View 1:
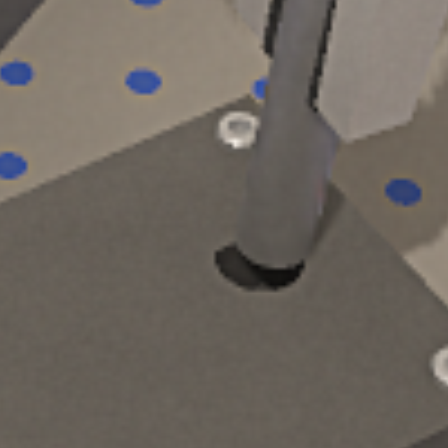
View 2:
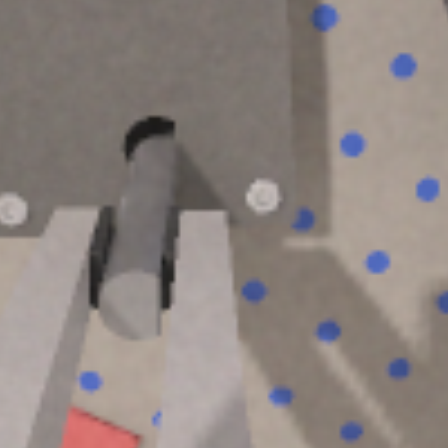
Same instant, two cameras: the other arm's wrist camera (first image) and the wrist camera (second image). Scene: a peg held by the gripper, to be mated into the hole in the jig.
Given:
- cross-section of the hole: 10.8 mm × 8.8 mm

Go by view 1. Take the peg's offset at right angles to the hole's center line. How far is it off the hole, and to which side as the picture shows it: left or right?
1.2 mm to the right
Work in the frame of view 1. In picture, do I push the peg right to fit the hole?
No
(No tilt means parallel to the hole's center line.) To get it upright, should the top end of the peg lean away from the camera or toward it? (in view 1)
toward
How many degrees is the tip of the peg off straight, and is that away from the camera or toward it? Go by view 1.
2.1°, toward the camera
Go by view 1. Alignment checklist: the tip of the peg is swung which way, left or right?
left
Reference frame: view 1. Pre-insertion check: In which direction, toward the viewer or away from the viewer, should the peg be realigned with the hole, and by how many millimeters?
Toward the viewer, 1.9 mm
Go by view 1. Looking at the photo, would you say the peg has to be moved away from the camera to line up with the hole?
No
